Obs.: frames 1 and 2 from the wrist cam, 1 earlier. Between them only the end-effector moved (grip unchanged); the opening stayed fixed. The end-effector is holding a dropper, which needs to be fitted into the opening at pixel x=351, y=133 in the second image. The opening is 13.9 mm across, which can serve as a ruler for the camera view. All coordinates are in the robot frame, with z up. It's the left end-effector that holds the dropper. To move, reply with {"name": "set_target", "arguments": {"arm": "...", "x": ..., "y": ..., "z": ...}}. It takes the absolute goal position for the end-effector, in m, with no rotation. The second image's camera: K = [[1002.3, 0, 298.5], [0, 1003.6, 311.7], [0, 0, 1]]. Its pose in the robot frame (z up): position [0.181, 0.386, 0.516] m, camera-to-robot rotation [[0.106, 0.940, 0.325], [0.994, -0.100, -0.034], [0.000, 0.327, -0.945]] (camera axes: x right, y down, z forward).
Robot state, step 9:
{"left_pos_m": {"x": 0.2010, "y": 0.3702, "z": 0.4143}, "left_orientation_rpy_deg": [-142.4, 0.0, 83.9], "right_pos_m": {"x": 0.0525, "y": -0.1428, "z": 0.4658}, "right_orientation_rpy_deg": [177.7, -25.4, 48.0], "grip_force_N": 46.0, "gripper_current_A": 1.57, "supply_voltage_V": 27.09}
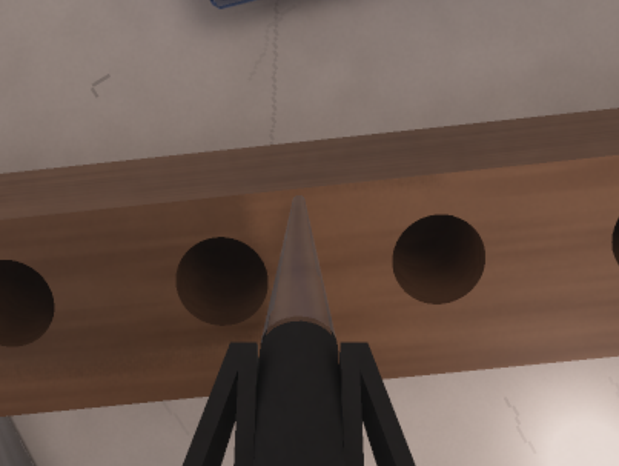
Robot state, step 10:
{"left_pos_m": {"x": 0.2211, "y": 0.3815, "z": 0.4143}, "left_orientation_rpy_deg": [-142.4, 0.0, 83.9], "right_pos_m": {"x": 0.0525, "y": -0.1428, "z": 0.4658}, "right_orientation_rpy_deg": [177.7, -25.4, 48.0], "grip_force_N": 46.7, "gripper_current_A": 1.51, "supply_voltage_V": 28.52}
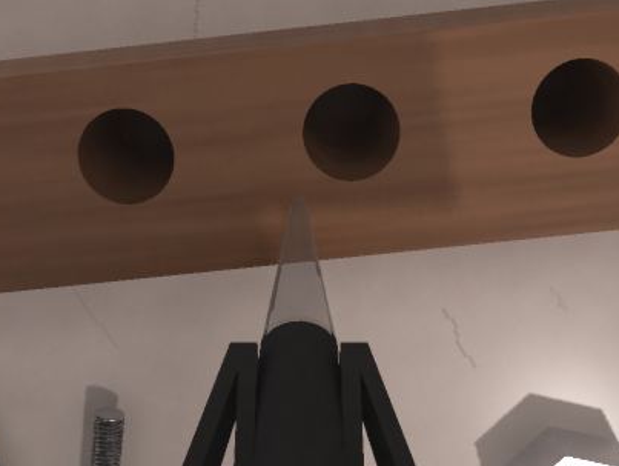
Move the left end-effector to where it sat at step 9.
{"name": "set_target", "arguments": {"arm": "left", "x": 0.2010, "y": 0.3702, "z": 0.4143}}

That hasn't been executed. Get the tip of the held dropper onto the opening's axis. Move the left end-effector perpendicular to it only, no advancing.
{"name": "set_target", "arguments": {"arm": "left", "x": 0.2128, "y": 0.3899, "z": 0.4143}}

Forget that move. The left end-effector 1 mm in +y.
{"name": "set_target", "arguments": {"arm": "left", "x": 0.2211, "y": 0.3825, "z": 0.4143}}
